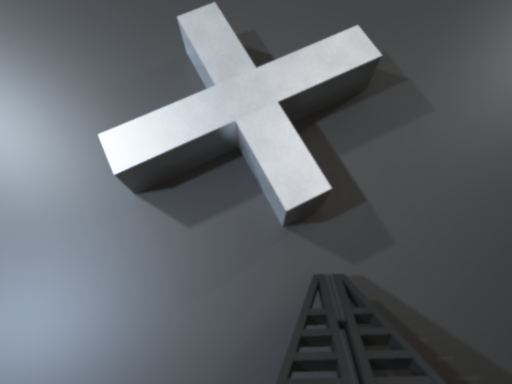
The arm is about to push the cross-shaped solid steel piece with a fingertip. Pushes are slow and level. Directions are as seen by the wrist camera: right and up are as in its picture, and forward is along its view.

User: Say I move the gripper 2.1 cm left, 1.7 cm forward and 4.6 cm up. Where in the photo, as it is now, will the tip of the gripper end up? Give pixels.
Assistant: (274, 168)

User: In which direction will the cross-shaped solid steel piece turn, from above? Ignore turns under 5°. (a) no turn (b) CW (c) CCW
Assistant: a
